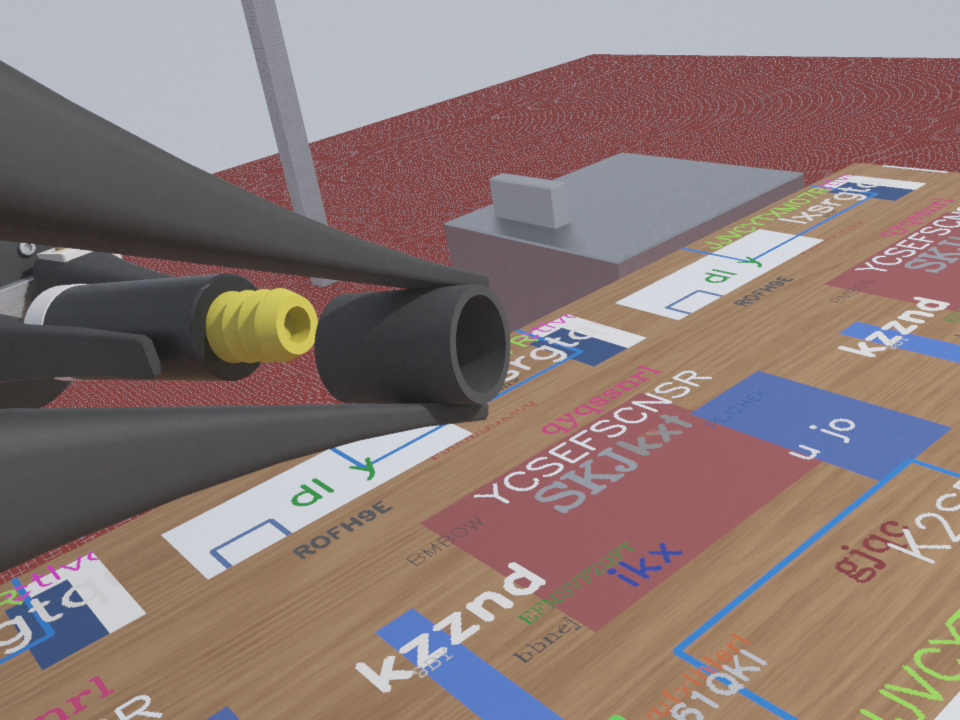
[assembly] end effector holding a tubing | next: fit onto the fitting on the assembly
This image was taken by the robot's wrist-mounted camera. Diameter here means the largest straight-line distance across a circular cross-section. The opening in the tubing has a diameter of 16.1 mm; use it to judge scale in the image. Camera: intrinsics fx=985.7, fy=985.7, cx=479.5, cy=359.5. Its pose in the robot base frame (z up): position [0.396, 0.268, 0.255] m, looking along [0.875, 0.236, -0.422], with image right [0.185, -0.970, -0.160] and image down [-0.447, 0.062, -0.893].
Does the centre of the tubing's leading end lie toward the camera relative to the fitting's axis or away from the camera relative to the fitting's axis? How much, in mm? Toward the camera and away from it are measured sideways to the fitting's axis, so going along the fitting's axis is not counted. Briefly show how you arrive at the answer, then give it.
Leading end at (348,348), fitting at (297,324)
Gap along the axis ≈ 29.2 mm
Pushed straight on, it lands at (233,350)
Its miss has a component of 65.2 px toward the camera
Scale that way ≈ 3.65 px/mm
Offset = 65.2 / 3.65 = 17.9 mm
Answer: toward, 17.9 mm

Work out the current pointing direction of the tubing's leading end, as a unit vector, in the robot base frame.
[0.27, 0.96, -0.10]

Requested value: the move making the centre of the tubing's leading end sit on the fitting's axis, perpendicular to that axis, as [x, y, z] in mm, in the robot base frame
[17.2, -6.2, -2.9]

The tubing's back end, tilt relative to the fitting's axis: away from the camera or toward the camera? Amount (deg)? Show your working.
If it were straight, the tubing would be seen about 49° from end-on
It's seen about 52° from end-on
Its back end leans 52 - 49 = 3° away from the camera, so its leading end points toward the camera
Answer: away, 3°

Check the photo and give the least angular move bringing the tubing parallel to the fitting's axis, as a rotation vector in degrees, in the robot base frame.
[-1, 0, -3]

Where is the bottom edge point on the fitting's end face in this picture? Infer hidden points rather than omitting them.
(298,354)

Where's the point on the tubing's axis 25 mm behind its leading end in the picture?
(470,344)

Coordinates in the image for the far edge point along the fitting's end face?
(317,324)
